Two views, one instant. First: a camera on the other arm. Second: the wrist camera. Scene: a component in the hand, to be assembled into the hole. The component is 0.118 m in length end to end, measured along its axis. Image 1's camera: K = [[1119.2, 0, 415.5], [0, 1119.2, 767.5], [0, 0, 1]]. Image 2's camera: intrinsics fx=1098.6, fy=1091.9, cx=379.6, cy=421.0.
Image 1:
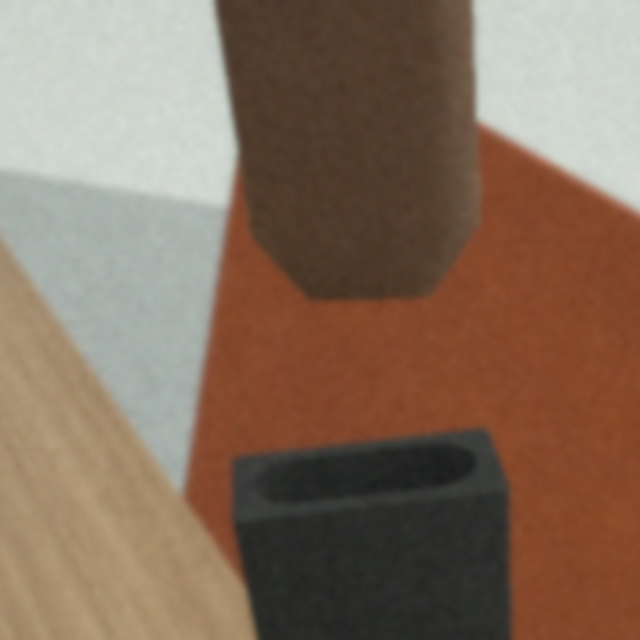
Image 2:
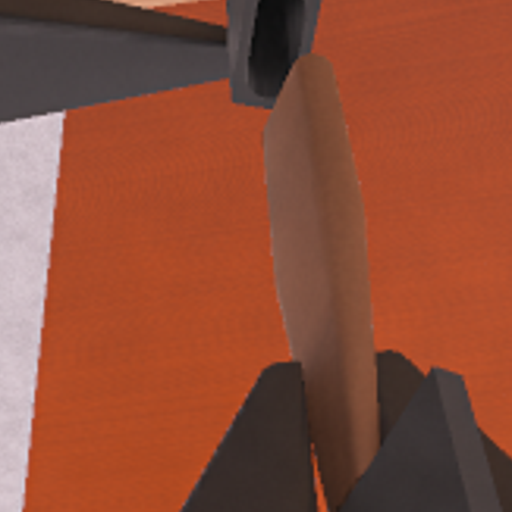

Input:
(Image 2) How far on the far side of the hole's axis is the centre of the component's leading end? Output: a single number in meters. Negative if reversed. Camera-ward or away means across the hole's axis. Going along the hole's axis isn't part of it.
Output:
0.0023
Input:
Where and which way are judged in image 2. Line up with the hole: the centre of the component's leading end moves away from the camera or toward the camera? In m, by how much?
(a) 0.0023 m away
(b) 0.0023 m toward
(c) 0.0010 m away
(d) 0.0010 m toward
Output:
b
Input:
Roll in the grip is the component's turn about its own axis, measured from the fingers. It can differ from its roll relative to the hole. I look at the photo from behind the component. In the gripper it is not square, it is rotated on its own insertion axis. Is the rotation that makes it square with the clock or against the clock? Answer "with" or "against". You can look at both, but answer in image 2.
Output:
against
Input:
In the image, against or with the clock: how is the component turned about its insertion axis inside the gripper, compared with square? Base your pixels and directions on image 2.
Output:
with the clock
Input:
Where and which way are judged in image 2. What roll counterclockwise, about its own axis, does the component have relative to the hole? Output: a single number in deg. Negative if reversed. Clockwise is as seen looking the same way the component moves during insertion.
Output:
-13.4
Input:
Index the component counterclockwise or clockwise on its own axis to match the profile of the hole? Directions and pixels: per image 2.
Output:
counterclockwise
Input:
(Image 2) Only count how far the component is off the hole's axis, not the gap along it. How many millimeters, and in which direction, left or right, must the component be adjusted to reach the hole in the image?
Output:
1.8 mm, left
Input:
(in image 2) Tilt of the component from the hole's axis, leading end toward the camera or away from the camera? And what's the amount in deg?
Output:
0.0 degrees
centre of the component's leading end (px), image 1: (370, 291)
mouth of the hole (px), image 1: (366, 472)
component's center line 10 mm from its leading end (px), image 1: (354, 123)
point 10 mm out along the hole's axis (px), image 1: (351, 334)
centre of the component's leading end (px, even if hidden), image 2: (295, 93)
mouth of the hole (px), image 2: (276, 44)
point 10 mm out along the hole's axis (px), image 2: (279, 73)
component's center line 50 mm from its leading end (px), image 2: (327, 304)
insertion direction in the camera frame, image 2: [-0.12, -0.65, 0.75]
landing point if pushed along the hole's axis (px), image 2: (290, 58)
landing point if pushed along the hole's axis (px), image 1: (385, 454)
